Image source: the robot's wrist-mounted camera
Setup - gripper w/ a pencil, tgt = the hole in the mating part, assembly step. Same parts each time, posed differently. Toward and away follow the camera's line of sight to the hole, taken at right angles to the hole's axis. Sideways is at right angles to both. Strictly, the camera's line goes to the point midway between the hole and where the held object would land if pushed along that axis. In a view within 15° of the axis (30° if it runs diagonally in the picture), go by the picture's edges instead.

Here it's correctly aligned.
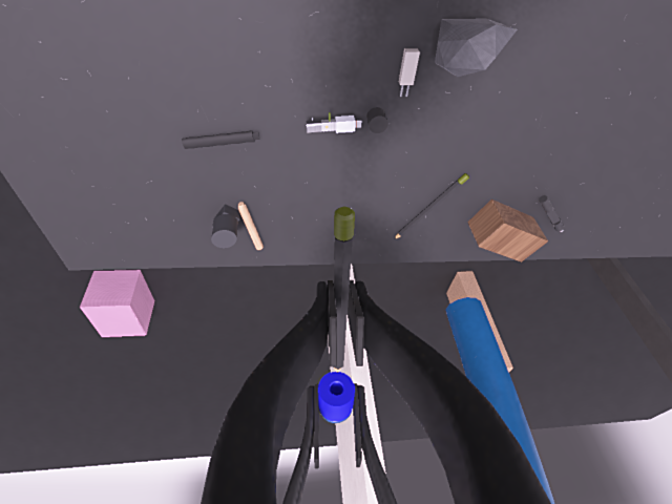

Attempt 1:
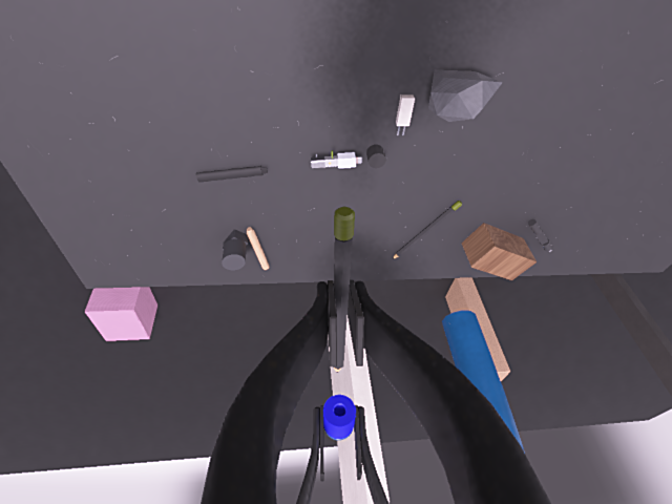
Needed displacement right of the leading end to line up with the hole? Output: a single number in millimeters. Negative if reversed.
2.6

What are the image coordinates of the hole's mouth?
[339, 410]

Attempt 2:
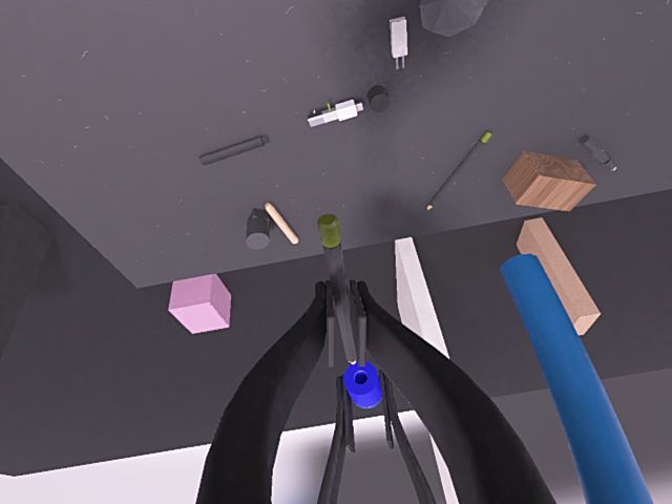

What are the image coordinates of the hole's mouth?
[360, 377]

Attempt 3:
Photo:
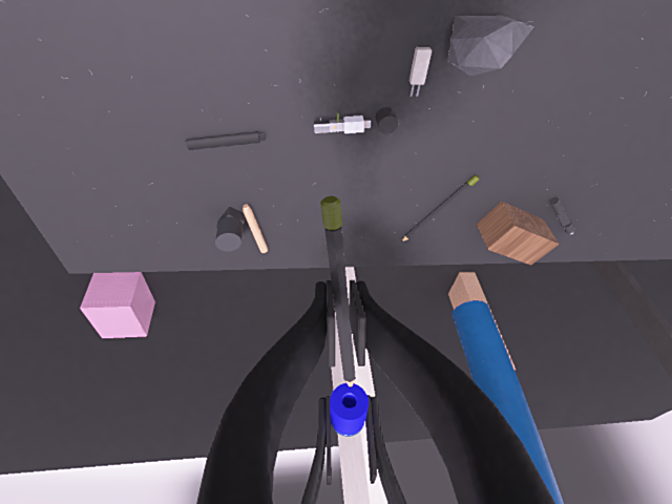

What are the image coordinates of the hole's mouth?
[349, 400]

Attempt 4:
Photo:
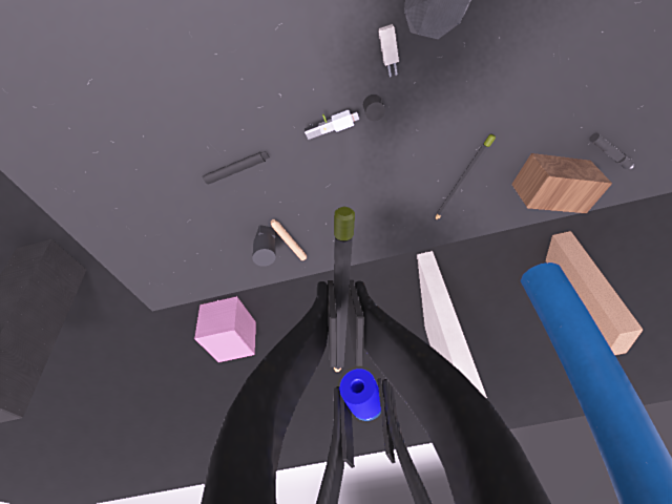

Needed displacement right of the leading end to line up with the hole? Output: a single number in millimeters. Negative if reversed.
5.6

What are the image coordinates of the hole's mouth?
[357, 386]

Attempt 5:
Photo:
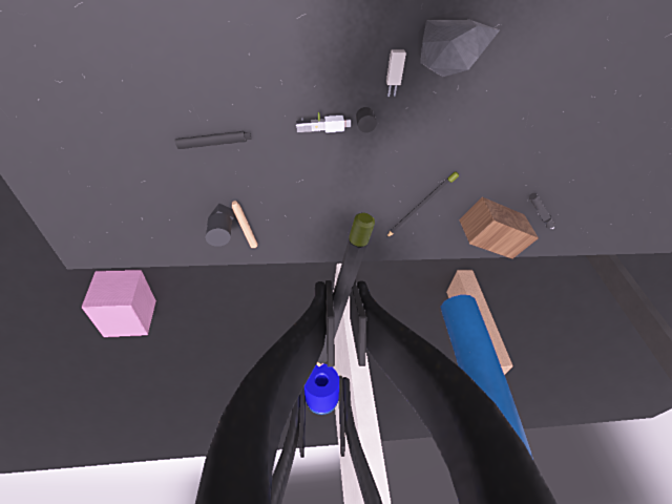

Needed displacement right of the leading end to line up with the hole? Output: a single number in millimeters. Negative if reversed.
1.5

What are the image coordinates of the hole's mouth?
[321, 380]

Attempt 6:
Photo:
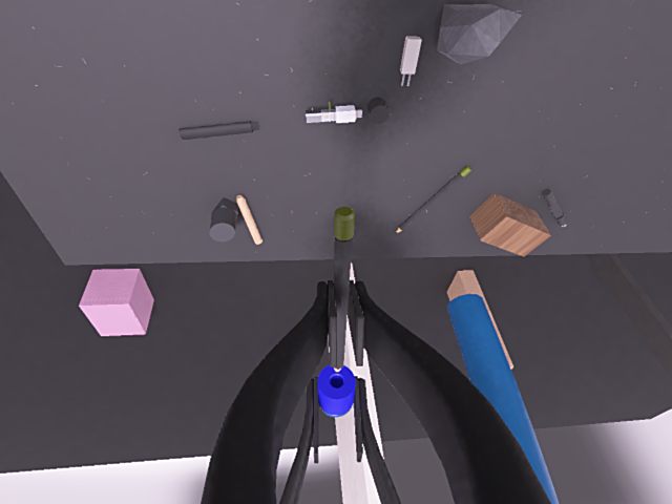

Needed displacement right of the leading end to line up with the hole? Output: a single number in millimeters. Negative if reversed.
-0.1

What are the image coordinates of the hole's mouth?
[336, 380]
